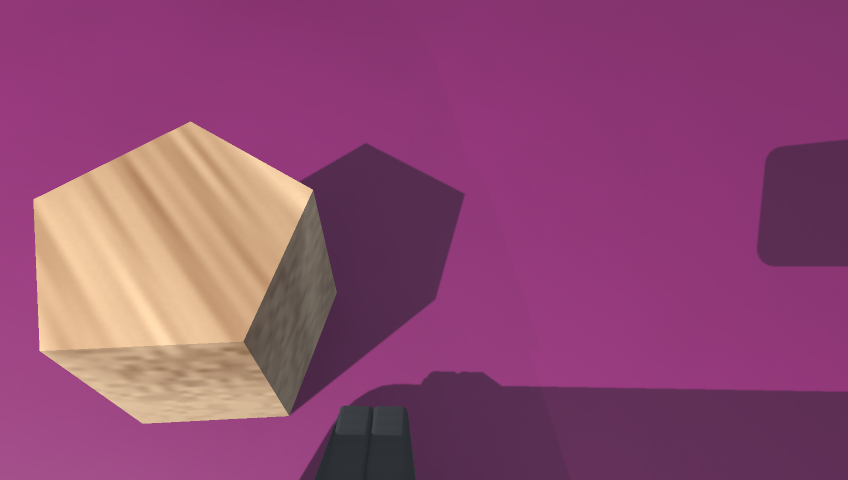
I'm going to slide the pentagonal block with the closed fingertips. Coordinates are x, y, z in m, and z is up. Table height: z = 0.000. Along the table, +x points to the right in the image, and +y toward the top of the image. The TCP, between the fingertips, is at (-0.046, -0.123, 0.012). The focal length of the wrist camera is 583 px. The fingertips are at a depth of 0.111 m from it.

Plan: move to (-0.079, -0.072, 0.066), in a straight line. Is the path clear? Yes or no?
No

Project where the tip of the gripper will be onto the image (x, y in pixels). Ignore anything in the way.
(162, 43)

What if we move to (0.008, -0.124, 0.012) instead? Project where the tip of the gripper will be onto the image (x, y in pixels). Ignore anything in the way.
(657, 467)

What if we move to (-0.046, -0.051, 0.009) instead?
(387, 172)

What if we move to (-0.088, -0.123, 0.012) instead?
(151, 460)
